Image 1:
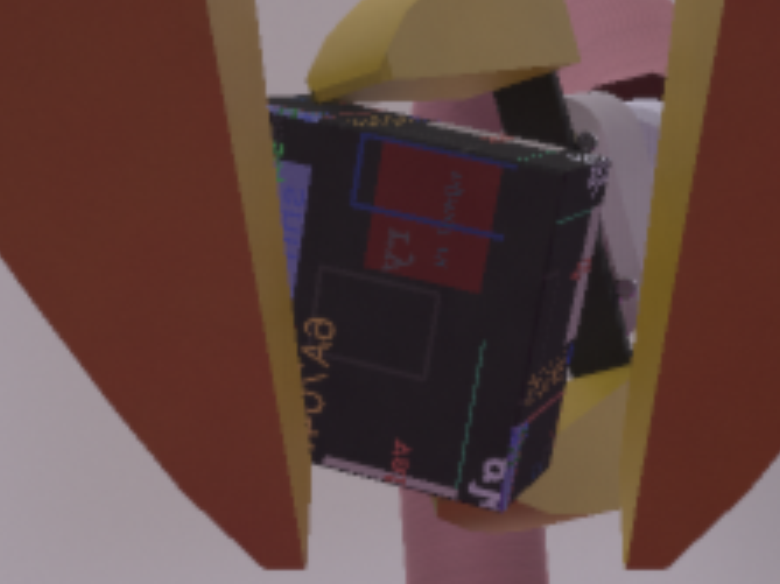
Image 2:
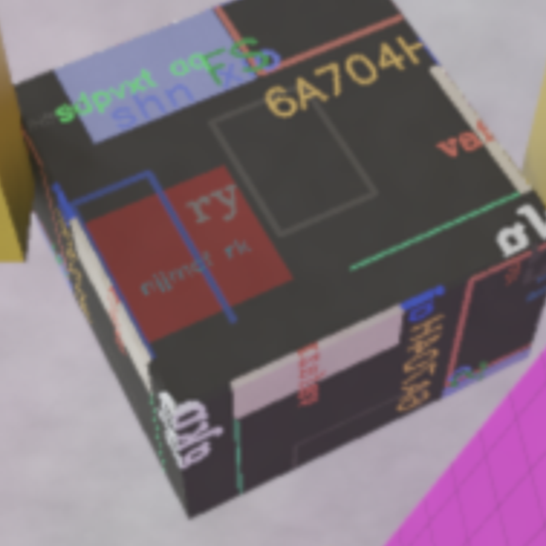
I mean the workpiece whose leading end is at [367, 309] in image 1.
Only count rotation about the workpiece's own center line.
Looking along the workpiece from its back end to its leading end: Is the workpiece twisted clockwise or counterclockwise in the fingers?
counterclockwise
